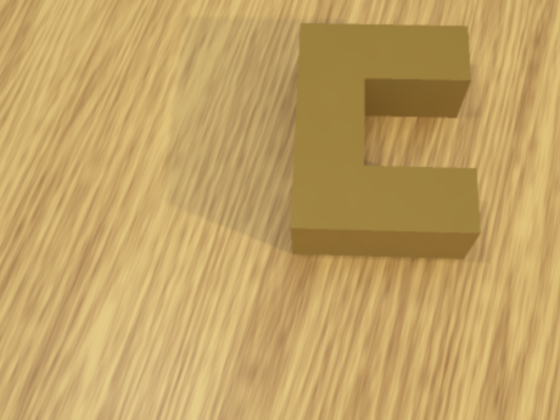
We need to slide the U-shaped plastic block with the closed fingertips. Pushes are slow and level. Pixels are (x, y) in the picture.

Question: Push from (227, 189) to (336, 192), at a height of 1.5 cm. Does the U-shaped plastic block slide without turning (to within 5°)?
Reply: No
